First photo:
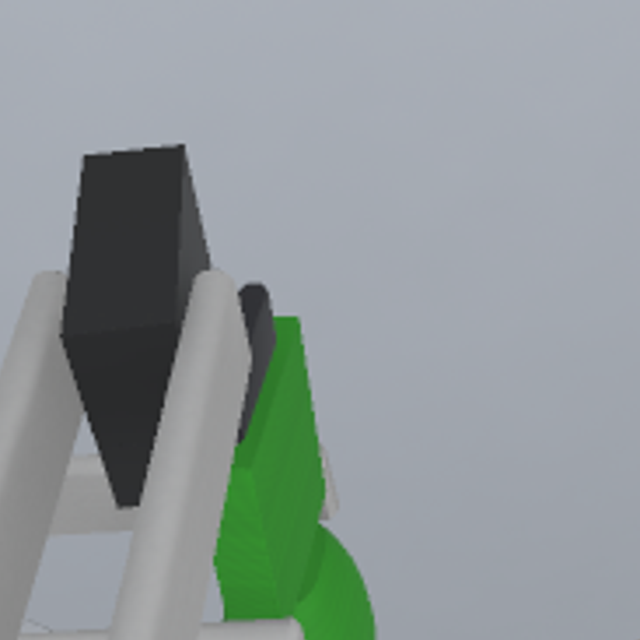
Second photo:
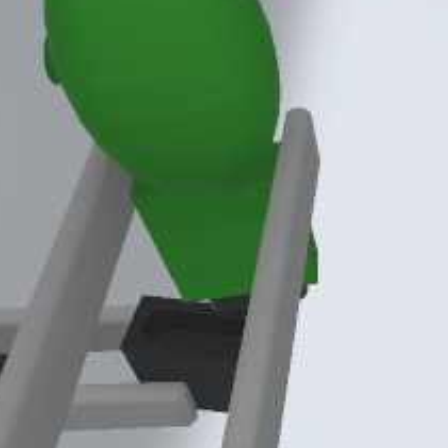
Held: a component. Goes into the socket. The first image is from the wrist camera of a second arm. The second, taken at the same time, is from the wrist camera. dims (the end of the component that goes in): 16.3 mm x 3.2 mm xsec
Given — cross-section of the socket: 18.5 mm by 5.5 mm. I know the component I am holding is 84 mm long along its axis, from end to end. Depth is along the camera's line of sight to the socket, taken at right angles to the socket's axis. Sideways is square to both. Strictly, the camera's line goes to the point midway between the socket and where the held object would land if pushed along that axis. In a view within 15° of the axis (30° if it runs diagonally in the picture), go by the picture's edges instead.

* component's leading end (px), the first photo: [236, 335]
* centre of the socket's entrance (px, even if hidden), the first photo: [173, 406]
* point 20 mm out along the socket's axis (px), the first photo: [205, 524]
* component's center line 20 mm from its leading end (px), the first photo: [261, 458]
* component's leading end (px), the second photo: [261, 298]
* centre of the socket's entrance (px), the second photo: [196, 328]
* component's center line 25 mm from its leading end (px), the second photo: [232, 221]
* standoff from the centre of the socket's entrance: 1 mm
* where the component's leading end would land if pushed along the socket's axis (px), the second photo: [262, 301]
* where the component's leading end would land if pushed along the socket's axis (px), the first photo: [235, 327]

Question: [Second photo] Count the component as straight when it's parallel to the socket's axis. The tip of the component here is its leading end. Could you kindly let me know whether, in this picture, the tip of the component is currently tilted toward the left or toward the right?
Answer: The tip is tilted toward the right.

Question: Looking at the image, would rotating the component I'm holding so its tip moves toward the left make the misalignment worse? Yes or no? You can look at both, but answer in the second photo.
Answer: No

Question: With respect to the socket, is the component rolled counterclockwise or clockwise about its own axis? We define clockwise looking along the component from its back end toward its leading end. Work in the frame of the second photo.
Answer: counterclockwise

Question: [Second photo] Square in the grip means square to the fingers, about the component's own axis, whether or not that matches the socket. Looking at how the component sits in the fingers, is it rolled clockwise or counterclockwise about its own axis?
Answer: counterclockwise

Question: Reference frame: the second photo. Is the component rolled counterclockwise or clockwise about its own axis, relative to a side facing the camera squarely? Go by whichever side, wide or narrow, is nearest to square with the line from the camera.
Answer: clockwise

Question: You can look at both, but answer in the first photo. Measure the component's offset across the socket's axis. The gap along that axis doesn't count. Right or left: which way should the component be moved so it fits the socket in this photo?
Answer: left

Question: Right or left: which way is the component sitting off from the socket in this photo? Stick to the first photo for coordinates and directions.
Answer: right
